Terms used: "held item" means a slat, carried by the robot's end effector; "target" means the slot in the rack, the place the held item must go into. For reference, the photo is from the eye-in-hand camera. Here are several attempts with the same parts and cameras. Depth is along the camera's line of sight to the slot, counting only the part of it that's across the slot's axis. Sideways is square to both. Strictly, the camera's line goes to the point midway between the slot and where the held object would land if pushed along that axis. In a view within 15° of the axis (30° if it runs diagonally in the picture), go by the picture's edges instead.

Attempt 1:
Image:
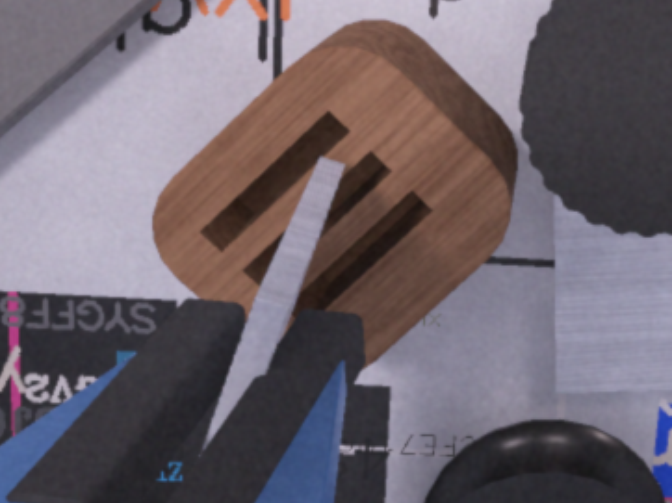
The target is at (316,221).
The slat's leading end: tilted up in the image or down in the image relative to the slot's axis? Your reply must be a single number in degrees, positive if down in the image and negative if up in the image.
-4
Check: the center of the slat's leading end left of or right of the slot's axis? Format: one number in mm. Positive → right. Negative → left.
-1
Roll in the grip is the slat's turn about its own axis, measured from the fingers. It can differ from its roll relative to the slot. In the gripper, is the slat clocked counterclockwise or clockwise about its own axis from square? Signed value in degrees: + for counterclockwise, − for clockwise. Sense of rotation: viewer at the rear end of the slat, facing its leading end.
-20
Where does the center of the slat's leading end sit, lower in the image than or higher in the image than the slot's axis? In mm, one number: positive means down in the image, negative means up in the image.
2
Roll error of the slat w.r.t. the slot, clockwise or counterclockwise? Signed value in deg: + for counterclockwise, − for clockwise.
26

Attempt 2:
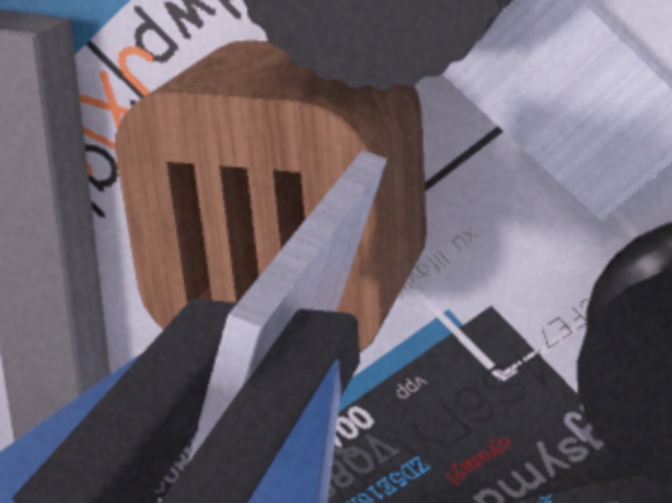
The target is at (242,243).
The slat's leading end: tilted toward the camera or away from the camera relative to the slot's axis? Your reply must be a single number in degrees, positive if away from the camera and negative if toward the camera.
0
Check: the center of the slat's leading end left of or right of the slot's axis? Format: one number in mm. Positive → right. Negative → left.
12
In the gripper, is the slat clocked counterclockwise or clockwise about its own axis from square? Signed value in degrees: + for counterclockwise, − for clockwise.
-19
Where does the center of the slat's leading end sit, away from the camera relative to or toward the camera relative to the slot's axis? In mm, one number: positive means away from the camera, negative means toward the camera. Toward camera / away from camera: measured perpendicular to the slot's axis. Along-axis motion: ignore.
-21
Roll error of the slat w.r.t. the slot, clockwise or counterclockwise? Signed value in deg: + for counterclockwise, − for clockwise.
-19

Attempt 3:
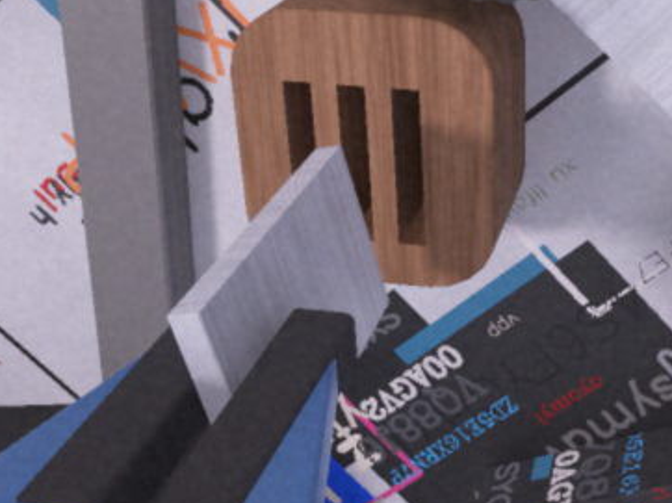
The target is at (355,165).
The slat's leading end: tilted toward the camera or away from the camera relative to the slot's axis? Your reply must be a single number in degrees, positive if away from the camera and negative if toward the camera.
-1
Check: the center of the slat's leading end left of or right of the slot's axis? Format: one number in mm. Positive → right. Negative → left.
6
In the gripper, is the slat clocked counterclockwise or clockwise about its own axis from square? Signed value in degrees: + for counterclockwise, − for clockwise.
12
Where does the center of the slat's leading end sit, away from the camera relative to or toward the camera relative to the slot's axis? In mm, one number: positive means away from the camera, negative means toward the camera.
1
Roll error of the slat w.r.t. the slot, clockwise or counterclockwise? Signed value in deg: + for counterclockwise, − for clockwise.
12

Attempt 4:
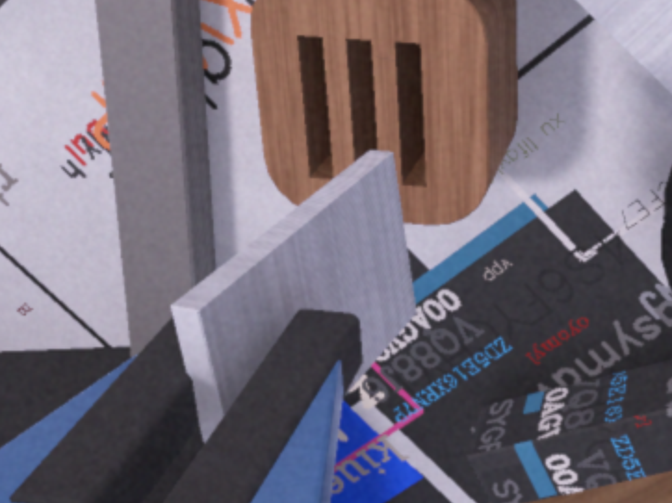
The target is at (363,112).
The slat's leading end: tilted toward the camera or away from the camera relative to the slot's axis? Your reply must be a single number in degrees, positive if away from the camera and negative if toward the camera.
-7
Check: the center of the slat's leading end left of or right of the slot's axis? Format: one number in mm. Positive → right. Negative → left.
17
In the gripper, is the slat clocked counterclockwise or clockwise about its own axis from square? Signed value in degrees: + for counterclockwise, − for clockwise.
5
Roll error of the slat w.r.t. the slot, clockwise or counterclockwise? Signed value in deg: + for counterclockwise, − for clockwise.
5

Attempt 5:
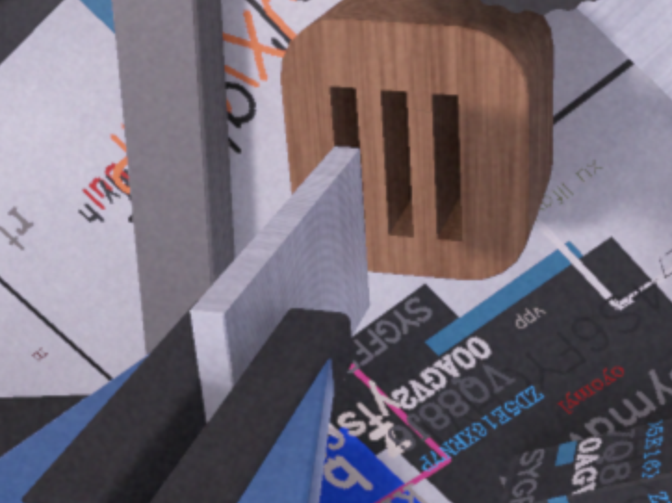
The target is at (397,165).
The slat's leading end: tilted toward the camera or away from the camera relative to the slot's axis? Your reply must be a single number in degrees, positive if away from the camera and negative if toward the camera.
0
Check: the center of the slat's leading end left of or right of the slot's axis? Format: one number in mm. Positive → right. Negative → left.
0
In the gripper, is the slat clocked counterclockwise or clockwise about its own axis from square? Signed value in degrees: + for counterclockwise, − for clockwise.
0
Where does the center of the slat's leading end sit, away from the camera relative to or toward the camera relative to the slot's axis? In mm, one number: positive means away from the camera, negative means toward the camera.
0
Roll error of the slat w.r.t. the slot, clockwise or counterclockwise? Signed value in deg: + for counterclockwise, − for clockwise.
0

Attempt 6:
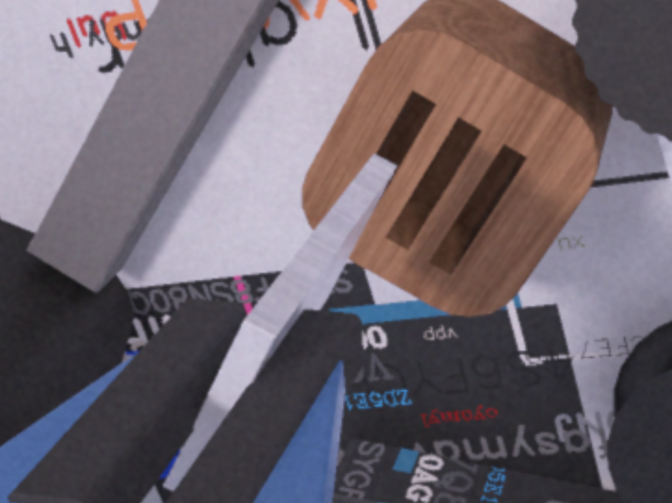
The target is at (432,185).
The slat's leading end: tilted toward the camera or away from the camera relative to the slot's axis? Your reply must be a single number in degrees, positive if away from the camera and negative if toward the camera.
0
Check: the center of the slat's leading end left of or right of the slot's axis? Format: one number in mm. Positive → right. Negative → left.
-8
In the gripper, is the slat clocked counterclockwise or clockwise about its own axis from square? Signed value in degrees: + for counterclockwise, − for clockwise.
-27
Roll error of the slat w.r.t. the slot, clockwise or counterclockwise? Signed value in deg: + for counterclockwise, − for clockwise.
2

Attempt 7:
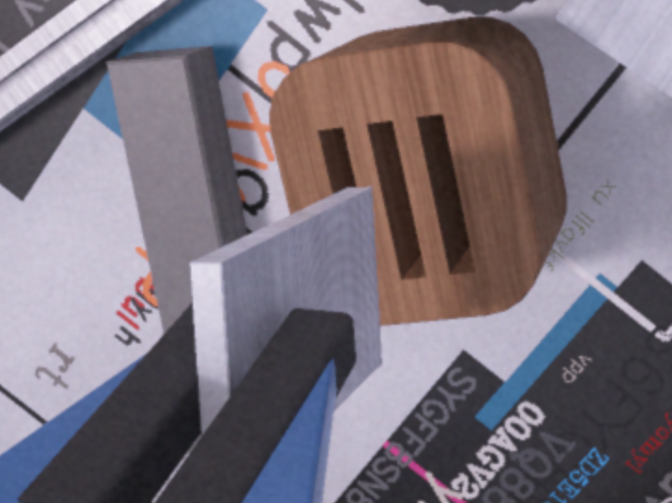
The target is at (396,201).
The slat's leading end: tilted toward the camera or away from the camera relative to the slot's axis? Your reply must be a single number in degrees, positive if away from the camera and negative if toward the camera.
5
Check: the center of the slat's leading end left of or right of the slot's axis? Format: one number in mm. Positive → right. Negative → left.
5
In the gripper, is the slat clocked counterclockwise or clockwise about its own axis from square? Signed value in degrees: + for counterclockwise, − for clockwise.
6
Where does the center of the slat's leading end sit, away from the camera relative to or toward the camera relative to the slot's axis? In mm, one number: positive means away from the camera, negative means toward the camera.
4
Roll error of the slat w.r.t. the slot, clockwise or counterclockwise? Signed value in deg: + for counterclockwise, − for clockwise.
-6

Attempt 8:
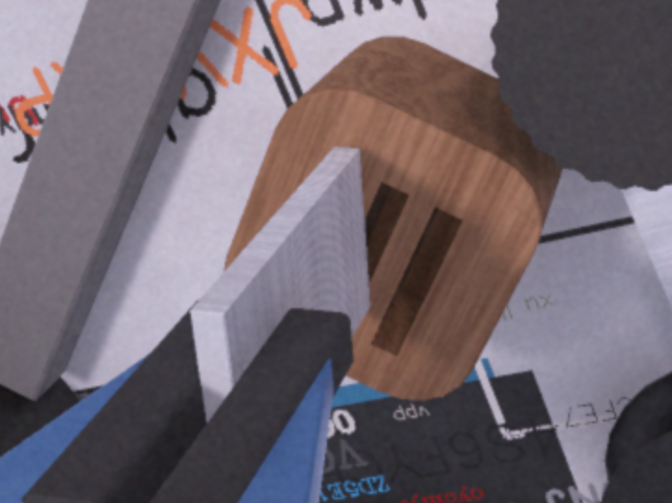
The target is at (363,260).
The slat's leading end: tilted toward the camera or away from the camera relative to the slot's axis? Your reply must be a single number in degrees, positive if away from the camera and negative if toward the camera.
-1
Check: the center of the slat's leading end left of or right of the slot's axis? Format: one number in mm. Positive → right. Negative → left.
-4
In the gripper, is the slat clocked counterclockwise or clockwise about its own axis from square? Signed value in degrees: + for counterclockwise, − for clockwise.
0
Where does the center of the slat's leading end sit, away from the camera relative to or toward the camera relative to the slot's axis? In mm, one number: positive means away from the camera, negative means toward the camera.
-5
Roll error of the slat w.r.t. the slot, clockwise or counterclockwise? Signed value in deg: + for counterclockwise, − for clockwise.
24
